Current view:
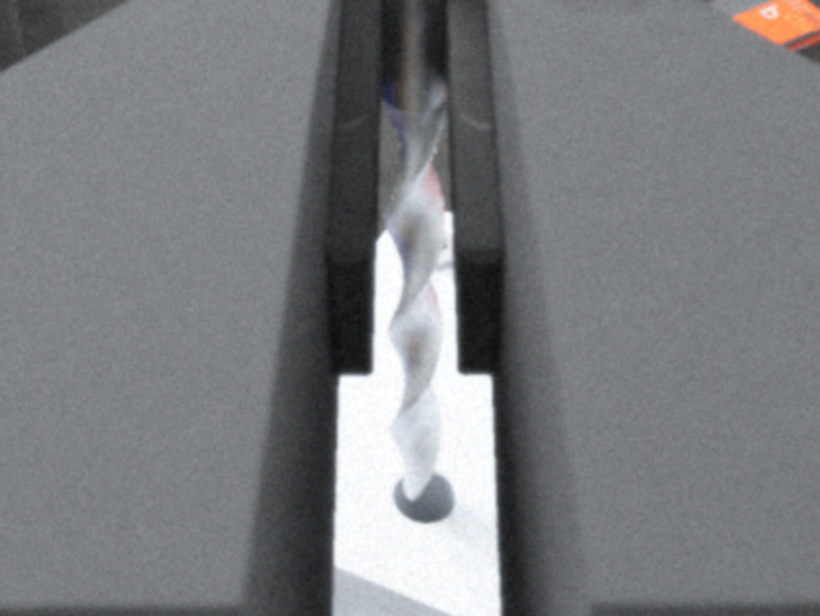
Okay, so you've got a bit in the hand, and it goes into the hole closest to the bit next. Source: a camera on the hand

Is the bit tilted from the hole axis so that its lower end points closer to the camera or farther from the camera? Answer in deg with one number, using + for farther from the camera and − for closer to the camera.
-3
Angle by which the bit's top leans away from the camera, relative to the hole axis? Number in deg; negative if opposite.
3
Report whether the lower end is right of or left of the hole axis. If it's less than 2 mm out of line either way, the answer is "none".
none
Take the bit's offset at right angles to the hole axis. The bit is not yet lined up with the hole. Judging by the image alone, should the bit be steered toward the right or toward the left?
Toward the right
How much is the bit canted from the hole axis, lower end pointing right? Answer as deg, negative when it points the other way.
1
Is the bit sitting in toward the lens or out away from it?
out
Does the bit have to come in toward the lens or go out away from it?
in
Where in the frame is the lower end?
[415, 478]
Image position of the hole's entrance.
[425, 495]
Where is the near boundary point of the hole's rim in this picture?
[424, 522]
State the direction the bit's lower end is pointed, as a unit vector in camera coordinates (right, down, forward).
[0.00, 0.81, 0.59]
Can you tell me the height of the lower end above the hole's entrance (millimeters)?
1.3
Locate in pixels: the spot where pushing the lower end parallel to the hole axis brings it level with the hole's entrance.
[415, 488]
